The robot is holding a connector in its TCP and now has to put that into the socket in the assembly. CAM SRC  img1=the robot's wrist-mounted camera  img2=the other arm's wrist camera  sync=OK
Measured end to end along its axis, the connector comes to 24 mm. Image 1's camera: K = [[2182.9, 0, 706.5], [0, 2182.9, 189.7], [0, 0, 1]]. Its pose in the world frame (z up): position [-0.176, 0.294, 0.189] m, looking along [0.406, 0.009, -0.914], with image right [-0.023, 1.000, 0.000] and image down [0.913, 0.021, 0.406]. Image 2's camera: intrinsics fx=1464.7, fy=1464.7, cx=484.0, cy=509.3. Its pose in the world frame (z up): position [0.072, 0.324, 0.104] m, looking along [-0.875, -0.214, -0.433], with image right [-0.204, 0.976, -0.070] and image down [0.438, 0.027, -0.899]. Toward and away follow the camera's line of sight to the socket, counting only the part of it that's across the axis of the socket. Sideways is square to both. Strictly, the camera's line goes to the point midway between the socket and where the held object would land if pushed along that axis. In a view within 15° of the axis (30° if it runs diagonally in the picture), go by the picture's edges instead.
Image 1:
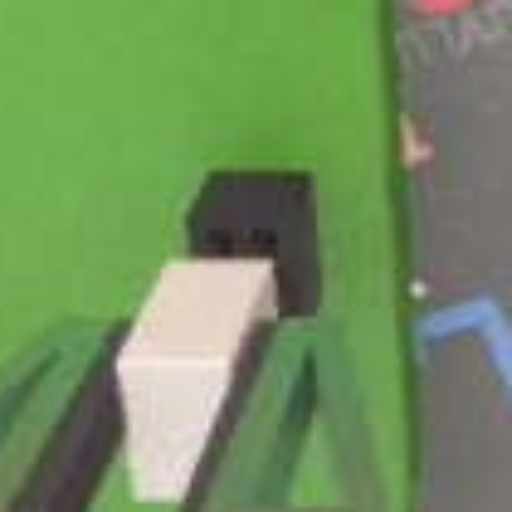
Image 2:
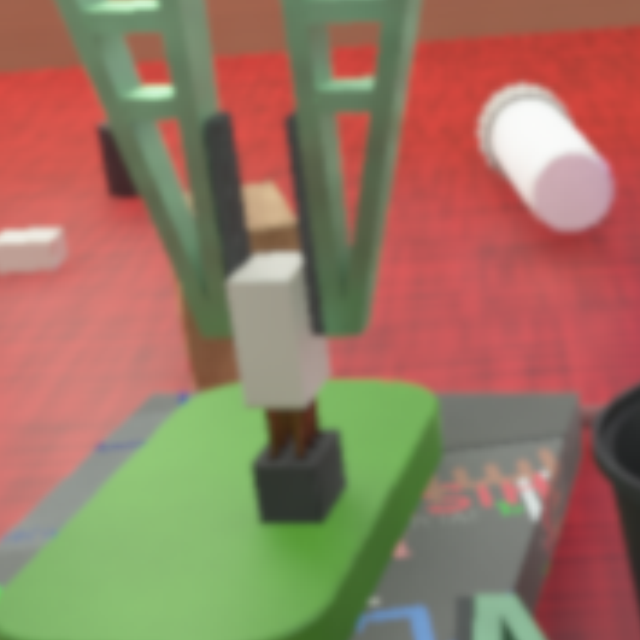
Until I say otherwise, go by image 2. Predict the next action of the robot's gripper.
It's lined up and straight, so slide it straight in.
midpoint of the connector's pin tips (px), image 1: [246, 282]
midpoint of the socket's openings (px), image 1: [246, 281]
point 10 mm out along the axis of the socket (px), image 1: [221, 338]
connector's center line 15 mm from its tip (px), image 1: [207, 370]
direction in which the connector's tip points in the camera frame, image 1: [0.00, -0.41, 0.91]
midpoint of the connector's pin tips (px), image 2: [296, 445]
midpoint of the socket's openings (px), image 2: [296, 446]
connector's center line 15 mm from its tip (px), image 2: [281, 337]
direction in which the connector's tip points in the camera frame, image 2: [0.07, 0.90, 0.43]
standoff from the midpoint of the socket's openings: 0.1 mm
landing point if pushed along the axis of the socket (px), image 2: [296, 446]
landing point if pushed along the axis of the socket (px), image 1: [246, 281]
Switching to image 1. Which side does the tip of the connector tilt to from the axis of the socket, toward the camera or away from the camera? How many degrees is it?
0°
